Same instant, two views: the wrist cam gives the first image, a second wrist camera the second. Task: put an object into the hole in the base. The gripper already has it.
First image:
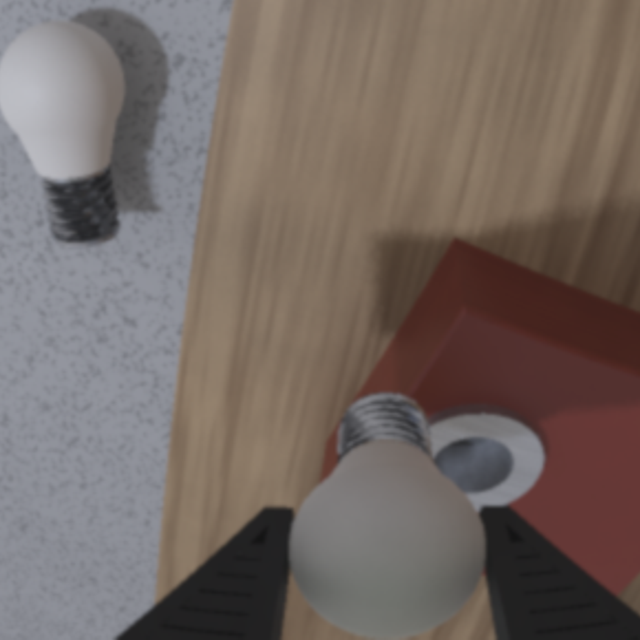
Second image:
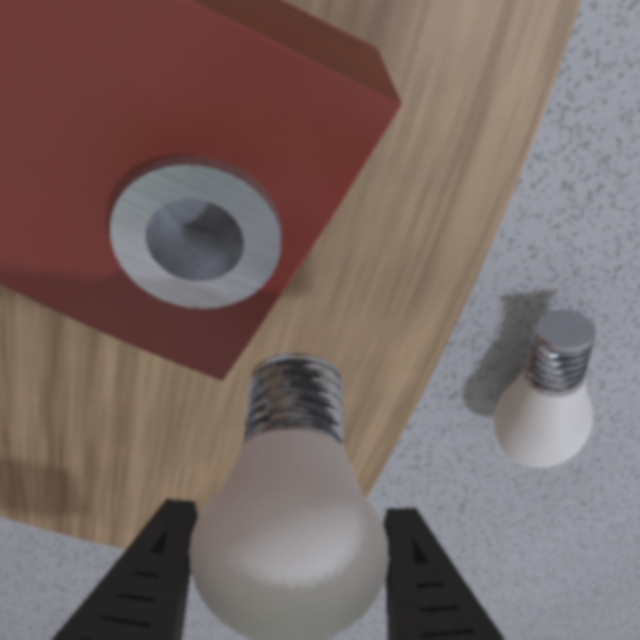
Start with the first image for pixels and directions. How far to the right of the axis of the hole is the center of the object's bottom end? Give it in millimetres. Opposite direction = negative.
-17
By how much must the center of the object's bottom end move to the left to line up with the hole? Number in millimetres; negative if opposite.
-17
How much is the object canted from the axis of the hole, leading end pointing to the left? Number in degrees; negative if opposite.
2
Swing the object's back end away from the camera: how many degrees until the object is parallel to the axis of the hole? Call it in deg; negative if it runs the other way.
6
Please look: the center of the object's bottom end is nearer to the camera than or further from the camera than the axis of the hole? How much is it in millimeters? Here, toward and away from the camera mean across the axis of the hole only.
nearer, 23 mm
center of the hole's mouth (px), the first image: (472, 466)
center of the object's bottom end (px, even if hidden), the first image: (384, 426)
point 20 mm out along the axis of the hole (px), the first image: (479, 531)
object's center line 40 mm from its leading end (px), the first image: (387, 569)
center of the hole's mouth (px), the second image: (194, 241)
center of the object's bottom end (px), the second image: (296, 379)
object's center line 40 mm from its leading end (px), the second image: (287, 582)
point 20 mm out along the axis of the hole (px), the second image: (178, 311)
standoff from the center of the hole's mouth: 12 mm
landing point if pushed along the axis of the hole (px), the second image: (295, 337)
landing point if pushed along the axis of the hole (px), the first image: (386, 389)
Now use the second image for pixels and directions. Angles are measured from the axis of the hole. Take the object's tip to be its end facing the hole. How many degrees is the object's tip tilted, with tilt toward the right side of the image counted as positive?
2°
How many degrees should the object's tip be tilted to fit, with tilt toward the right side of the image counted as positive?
-2°
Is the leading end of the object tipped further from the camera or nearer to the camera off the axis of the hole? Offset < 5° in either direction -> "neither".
nearer
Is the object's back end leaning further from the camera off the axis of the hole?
yes
